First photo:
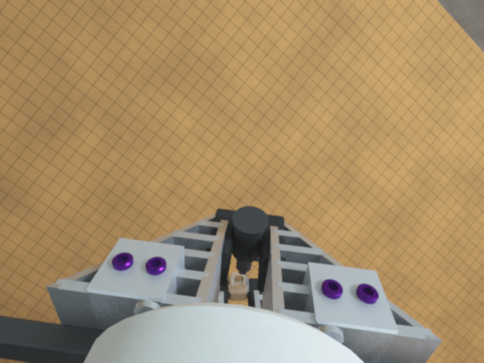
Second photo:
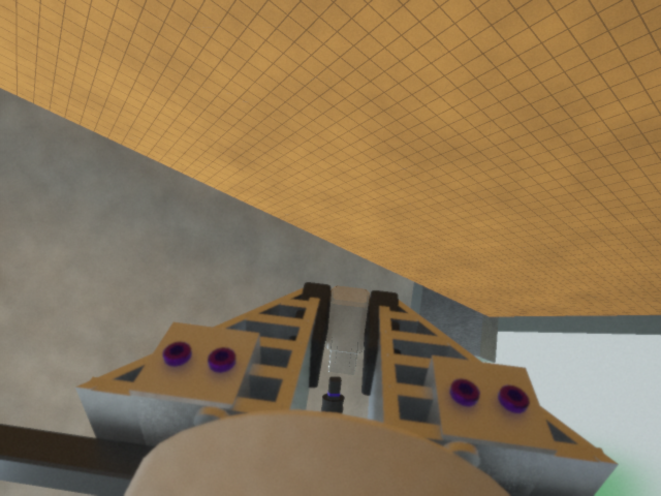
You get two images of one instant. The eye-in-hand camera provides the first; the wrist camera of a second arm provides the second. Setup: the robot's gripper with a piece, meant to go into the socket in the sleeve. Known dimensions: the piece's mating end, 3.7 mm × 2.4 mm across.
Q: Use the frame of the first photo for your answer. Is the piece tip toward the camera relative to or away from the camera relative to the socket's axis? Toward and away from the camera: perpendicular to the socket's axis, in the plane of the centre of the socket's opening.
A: Away

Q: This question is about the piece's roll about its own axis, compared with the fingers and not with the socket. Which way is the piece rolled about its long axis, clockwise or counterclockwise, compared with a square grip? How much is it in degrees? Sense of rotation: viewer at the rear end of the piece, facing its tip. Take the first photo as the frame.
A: Can't tell exactly from this view: somewhere between 13° clockwise and 16° counterclockwise. A closer look or another angle would help.

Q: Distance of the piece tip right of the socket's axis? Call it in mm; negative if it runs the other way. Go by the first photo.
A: 1.3

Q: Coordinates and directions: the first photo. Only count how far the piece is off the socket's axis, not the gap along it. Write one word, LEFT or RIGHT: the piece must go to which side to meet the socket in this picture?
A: LEFT

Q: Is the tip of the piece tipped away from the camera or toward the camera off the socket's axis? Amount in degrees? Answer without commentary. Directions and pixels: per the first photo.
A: 2° away

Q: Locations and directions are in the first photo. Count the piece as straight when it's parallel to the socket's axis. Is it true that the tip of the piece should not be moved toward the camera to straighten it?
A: No

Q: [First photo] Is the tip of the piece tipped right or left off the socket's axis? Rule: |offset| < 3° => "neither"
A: neither

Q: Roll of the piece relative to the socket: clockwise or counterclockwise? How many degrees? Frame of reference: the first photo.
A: Can't tell exactly from this view: probably between 34° clockwise and 5° clockwise. I'd look again from closer, or from another side.
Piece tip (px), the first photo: (242, 272)
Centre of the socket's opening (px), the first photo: (239, 278)
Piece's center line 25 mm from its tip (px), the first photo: (245, 253)
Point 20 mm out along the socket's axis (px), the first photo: (240, 264)
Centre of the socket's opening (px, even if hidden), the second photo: (342, 366)
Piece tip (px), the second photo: (335, 379)
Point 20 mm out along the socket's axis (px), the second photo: (336, 417)
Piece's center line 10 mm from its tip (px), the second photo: (332, 405)
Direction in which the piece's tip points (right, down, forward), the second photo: [0.08, -0.93, -0.36]
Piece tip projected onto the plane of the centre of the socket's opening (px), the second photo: (337, 362)
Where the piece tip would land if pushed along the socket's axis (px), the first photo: (242, 276)
